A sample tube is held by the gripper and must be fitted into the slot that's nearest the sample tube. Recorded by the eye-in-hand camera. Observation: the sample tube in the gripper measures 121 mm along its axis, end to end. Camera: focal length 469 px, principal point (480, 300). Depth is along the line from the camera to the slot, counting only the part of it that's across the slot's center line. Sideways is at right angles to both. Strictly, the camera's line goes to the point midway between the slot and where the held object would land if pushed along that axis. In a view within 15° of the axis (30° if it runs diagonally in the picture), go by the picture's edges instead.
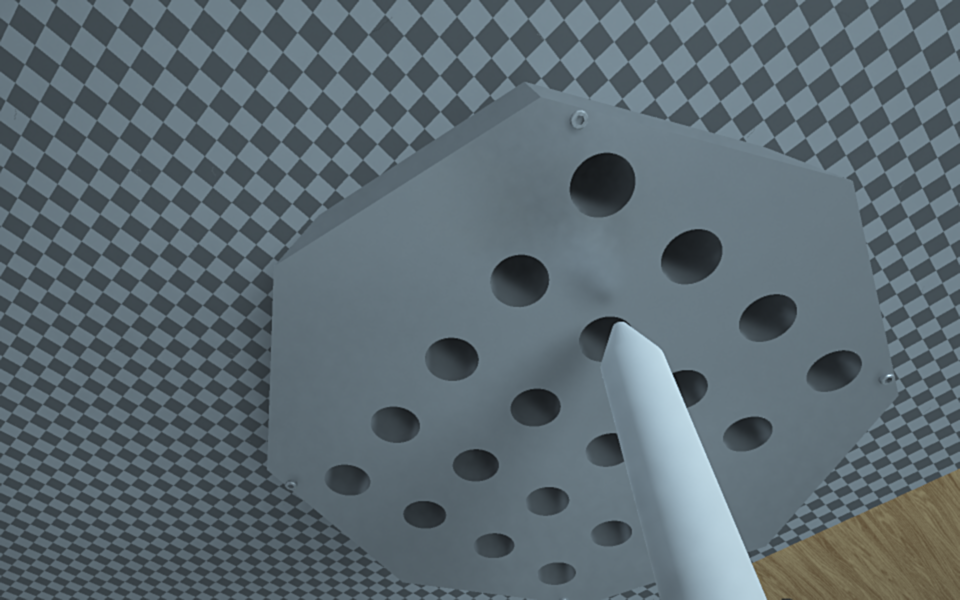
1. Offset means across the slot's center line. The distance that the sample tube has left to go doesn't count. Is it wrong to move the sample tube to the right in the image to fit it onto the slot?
Yes

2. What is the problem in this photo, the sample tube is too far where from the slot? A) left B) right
B

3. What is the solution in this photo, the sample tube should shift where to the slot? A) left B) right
A

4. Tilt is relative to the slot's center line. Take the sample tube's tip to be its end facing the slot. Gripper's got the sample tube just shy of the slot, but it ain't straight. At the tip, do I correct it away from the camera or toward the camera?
Away

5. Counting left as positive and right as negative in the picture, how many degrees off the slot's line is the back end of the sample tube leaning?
5.1°

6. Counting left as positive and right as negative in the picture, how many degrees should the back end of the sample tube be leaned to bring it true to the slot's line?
-5.1°

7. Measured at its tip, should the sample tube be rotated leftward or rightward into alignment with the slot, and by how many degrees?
Leftward, 5.1°

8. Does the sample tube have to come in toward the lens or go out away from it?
out
